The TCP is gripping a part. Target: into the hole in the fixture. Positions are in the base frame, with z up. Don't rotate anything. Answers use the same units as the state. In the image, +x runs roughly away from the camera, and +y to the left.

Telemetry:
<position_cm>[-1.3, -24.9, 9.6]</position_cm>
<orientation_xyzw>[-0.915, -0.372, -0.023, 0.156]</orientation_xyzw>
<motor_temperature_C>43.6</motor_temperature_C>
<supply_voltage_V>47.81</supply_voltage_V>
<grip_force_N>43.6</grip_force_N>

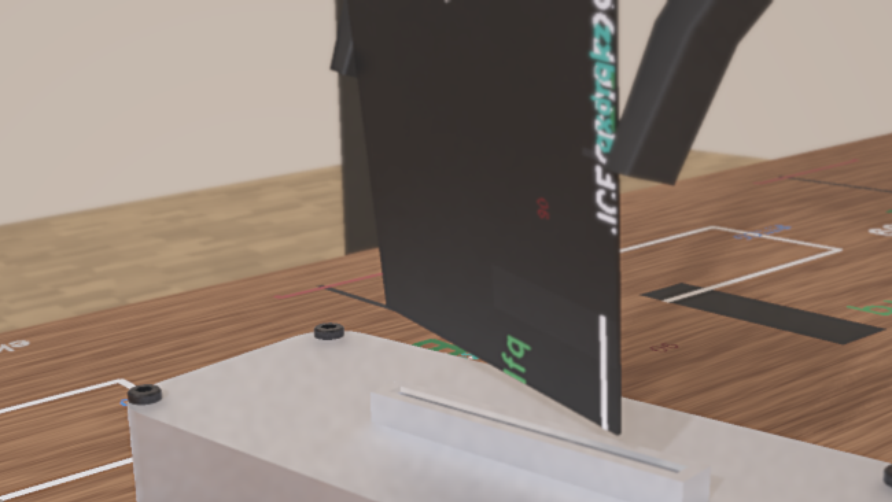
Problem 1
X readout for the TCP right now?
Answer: -1.3

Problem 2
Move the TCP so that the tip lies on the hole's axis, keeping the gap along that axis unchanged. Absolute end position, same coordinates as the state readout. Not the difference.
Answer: [-1.5, -25.4, 9.6]
